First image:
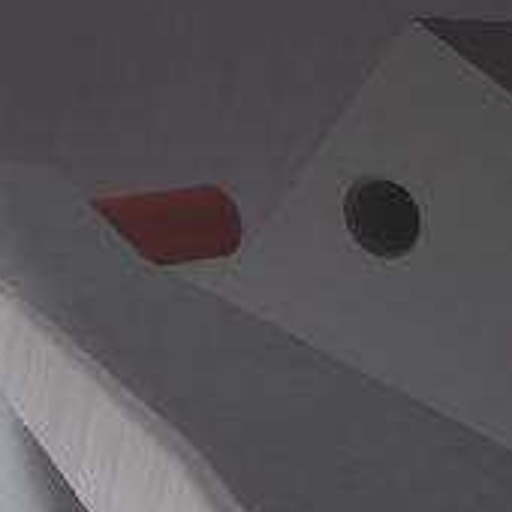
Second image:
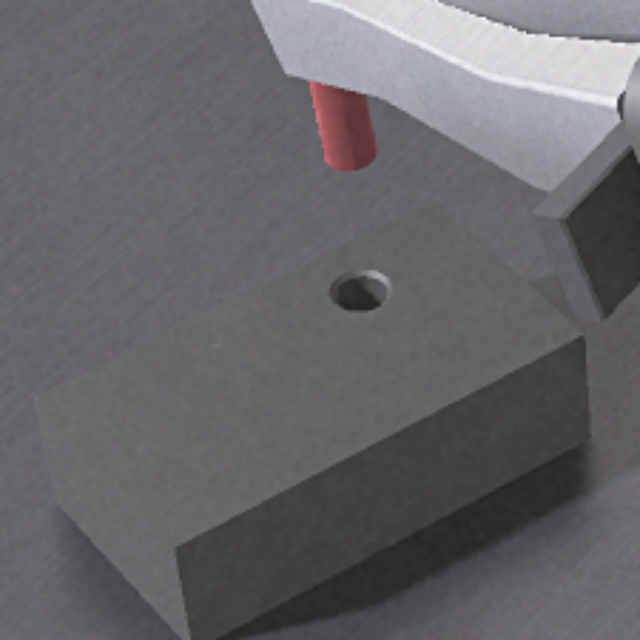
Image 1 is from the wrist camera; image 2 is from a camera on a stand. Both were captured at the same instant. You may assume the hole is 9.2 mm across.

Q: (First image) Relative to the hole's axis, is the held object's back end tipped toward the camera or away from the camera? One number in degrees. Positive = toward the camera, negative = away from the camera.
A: -2.9
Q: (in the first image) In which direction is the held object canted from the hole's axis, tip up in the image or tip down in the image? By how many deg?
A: up, 4.3°
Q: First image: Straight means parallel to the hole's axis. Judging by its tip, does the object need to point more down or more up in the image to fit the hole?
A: down
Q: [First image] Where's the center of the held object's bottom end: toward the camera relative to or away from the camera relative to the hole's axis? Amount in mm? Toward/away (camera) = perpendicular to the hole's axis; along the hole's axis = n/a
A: toward, 1.2 mm
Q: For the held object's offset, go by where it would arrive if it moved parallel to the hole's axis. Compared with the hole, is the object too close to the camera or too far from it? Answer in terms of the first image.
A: Too close
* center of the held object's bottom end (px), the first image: (213, 220)
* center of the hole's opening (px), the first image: (381, 215)
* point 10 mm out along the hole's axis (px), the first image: (325, 217)
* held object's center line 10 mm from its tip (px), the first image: (146, 229)
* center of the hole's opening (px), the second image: (360, 290)
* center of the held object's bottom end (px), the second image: (351, 153)
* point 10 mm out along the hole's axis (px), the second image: (355, 246)
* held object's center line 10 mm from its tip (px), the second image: (342, 108)
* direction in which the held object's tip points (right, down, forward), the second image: [0.08, 0.62, 0.78]
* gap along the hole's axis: 30.1 mm
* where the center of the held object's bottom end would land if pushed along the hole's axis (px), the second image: (367, 290)
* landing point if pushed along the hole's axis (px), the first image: (390, 213)
